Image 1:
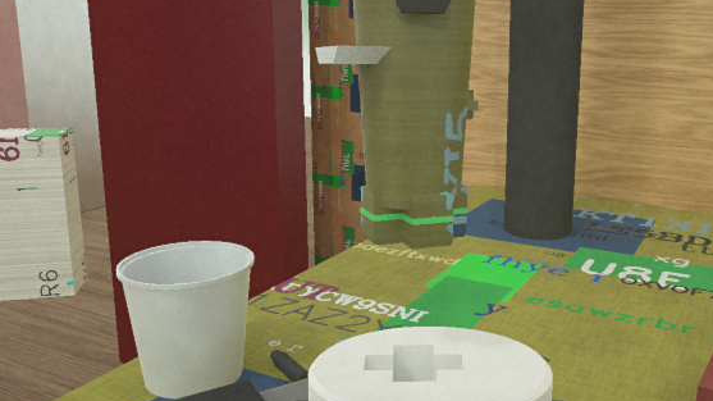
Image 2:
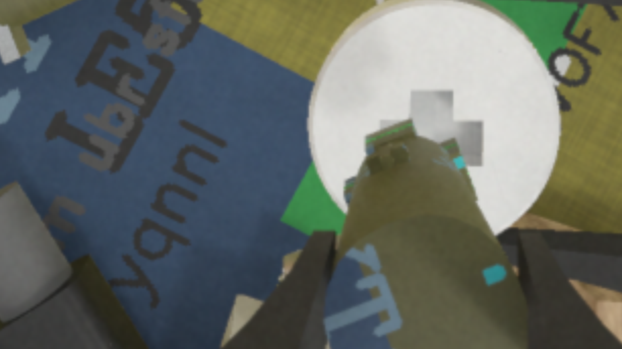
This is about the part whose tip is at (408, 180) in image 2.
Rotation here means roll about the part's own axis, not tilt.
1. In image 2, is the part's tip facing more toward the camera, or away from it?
Away

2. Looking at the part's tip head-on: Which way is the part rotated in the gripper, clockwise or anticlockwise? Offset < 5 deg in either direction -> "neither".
Clockwise

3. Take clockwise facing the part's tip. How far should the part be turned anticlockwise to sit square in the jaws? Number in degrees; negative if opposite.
21
